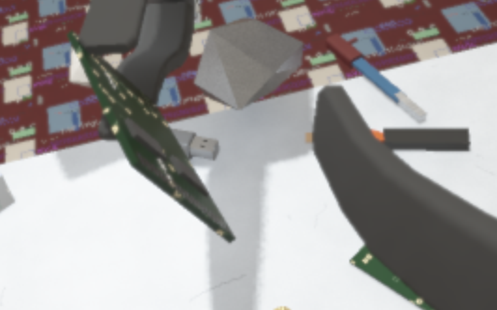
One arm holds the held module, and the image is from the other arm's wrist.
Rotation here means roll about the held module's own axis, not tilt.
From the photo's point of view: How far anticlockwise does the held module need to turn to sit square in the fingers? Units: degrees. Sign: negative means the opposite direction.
-32
